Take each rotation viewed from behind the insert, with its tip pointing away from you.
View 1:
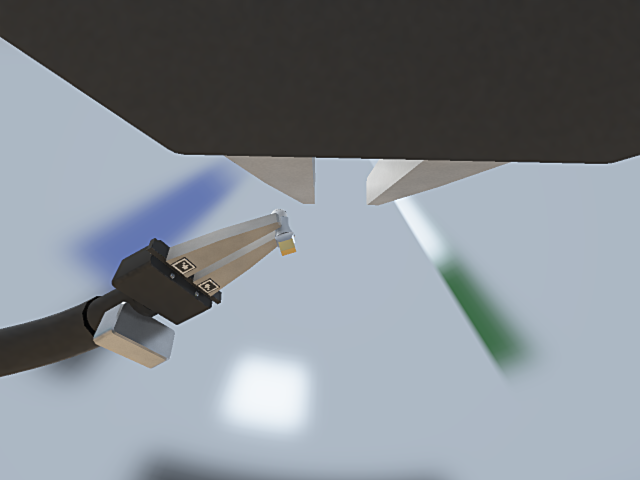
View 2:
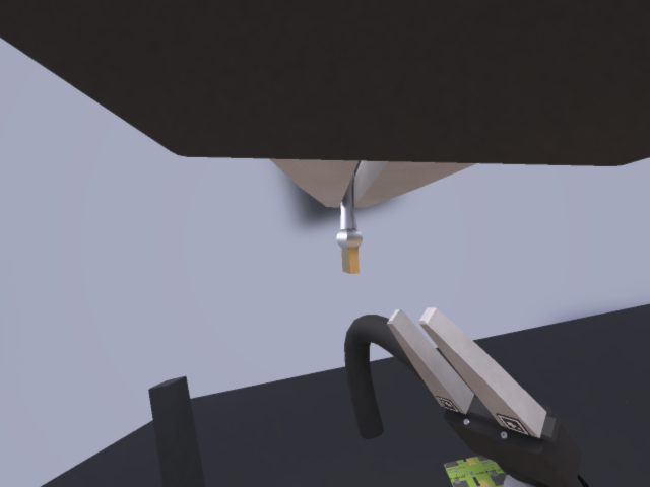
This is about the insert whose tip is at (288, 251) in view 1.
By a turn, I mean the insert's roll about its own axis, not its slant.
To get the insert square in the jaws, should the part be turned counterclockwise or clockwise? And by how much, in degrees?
Clockwise, 15.9°
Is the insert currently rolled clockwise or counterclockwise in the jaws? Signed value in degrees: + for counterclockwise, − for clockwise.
15.9
